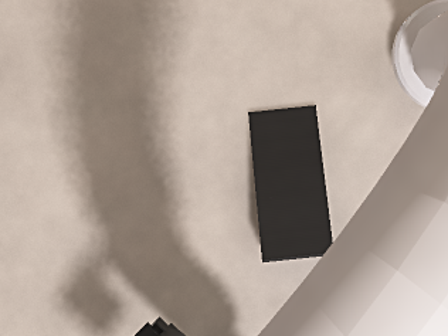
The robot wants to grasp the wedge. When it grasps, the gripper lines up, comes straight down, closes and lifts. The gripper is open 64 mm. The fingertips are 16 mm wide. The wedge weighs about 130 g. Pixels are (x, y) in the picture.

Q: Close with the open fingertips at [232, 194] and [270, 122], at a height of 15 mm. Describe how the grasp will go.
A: It slips out of the fingers as they lift.
